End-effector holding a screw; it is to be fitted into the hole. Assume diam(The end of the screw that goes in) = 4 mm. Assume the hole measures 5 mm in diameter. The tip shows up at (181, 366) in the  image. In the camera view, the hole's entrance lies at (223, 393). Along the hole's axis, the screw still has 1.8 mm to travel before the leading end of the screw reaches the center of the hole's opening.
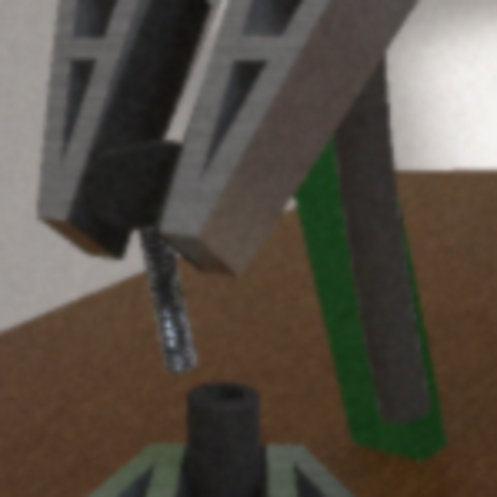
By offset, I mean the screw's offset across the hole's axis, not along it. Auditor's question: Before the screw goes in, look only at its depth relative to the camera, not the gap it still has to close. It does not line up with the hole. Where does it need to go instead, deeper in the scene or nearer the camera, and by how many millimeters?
Nearer the camera, 4.8 mm

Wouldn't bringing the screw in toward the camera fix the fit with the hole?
Yes

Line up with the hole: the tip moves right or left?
Right

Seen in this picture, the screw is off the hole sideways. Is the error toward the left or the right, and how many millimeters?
Toward the left, 5.0 mm

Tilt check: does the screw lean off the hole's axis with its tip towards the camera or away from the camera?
Away

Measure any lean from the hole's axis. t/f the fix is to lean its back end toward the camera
false

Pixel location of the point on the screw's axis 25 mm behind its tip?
(143, 170)

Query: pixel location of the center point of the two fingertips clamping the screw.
(136, 247)

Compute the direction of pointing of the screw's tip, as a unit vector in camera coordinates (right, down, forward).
[0.15, 0.94, 0.31]

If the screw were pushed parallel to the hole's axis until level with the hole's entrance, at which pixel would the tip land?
(181, 380)

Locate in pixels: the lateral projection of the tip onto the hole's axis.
(222, 379)
